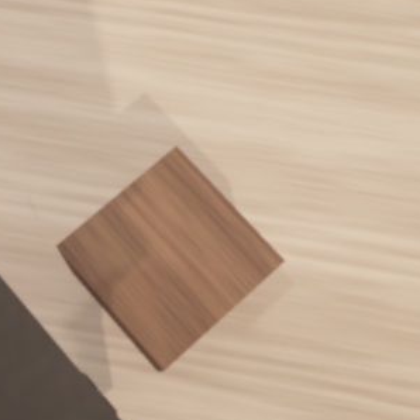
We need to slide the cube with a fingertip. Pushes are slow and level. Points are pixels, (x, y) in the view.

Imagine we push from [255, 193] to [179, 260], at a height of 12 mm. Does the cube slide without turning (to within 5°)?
Yes.
